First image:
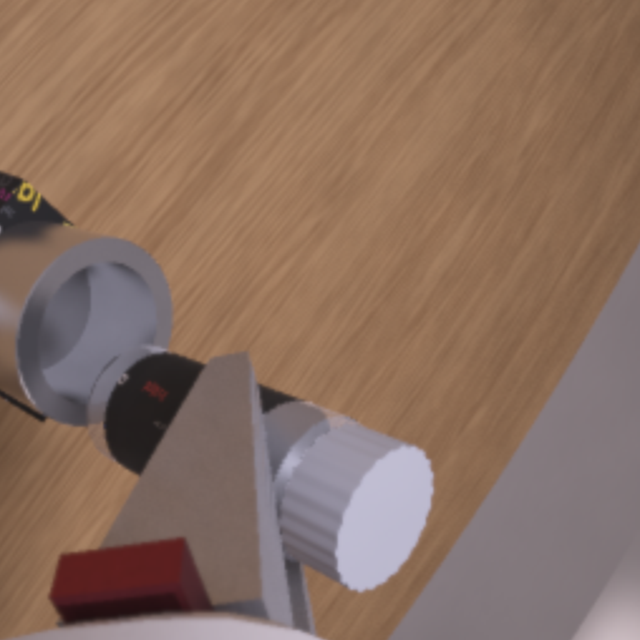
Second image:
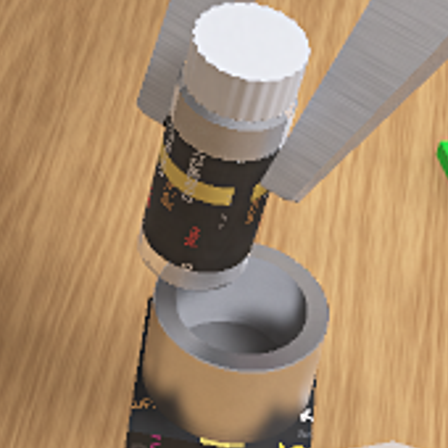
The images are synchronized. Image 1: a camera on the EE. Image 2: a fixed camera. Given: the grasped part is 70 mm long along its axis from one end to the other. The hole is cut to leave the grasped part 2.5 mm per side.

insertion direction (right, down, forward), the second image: [0.01, 0.70, 0.72]
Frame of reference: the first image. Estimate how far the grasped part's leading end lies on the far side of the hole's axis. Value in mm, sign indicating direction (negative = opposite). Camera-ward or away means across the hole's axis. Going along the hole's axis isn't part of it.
11.7
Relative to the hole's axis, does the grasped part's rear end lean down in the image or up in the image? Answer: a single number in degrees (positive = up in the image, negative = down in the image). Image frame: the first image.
1
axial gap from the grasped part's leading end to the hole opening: 5.5 mm
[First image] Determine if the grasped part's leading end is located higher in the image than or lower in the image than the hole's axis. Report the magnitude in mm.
lower, 10.5 mm
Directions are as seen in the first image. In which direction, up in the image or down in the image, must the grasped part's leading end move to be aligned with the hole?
up
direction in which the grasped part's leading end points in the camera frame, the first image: [-0.68, -0.29, 0.68]
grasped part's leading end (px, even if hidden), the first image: [132, 402]
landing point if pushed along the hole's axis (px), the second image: [188, 269]
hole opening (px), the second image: [241, 303]
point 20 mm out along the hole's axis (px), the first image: [160, 358]
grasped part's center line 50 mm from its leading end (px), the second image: [232, 106]
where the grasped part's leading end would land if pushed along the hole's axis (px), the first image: [117, 394]
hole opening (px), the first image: [100, 334]
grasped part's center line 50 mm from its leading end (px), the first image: [299, 479]
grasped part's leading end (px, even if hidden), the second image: [191, 254]
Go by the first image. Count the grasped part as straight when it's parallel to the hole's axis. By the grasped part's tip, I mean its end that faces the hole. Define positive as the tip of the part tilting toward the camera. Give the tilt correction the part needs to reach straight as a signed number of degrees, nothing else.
4
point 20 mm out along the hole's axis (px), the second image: [252, 247]
